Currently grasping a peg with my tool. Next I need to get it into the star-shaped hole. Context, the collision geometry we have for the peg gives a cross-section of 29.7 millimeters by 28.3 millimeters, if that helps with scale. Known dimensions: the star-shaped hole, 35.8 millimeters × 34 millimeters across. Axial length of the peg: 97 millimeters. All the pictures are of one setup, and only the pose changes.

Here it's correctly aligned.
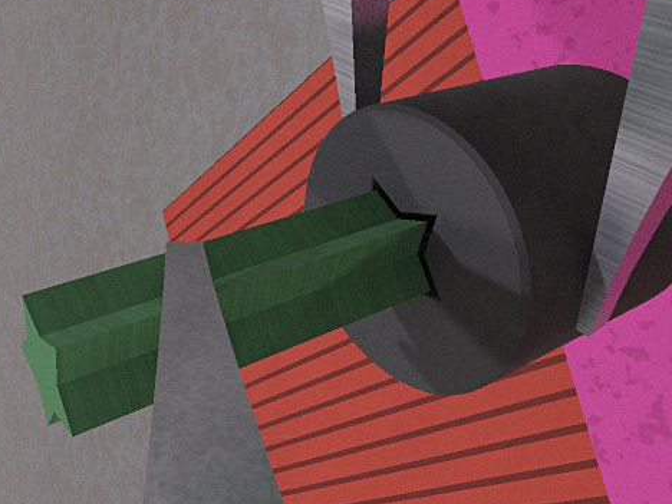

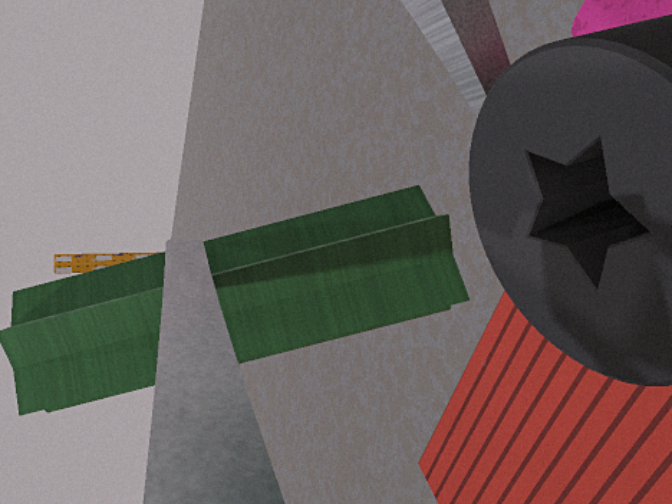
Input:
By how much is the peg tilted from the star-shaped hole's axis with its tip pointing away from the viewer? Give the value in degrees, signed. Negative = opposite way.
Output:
-18
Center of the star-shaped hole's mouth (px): (576, 210)
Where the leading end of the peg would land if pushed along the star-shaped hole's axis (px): (556, 213)
